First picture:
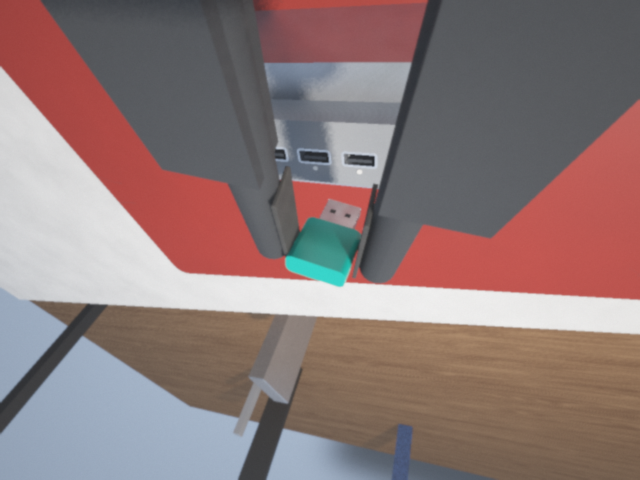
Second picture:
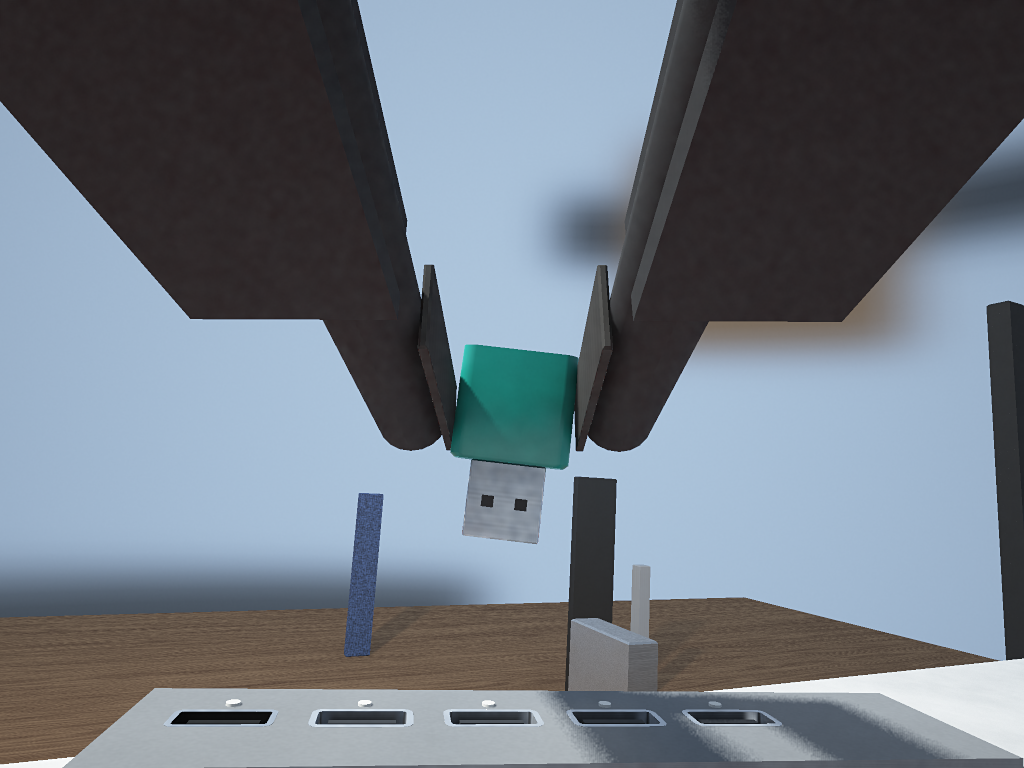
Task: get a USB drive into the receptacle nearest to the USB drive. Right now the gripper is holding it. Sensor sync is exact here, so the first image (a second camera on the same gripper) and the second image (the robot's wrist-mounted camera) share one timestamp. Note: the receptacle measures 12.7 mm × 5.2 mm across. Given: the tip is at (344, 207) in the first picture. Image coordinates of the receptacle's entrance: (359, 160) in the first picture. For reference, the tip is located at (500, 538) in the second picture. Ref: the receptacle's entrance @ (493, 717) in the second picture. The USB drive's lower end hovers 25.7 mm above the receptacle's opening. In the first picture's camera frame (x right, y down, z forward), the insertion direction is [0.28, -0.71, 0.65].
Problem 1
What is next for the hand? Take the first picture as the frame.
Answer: Tilt the USB drive's back end 3 degrees to the right, pivoting on its tip. Roll it 10 degrees anticlockwise, as seen from its back end. Move the USB drive 1 mm to the left and 3 mm toward the viewer. Then push it straight in.
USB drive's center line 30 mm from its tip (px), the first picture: (314, 271)
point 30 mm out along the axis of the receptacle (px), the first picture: (340, 209)
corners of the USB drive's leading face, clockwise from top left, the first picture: (329, 198), (361, 207), (359, 216), (328, 207)
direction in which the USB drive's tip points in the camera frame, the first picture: [0.33, -0.69, 0.64]
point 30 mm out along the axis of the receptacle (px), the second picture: (505, 512)
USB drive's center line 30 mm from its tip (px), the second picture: (521, 354)
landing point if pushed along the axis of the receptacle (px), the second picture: (489, 710)
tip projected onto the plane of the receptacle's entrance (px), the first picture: (359, 166)
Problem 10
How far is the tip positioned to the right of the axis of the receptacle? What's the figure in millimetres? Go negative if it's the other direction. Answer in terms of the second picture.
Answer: -1
